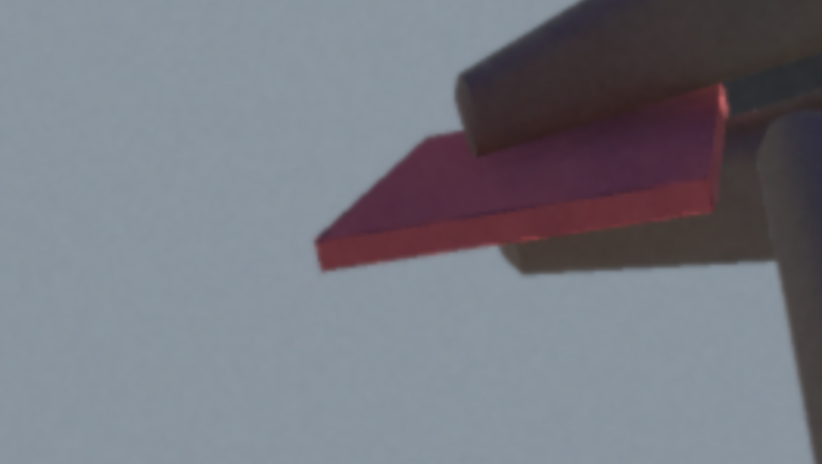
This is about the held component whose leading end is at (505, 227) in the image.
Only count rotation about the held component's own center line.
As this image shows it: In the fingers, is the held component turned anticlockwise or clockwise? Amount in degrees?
4° clockwise
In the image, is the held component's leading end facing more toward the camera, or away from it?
Toward
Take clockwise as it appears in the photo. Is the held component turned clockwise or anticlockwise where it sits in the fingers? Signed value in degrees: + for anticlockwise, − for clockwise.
-4
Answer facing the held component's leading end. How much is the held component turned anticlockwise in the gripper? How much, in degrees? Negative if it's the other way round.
-4
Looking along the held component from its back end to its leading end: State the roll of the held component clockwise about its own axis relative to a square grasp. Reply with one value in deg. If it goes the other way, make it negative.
-4
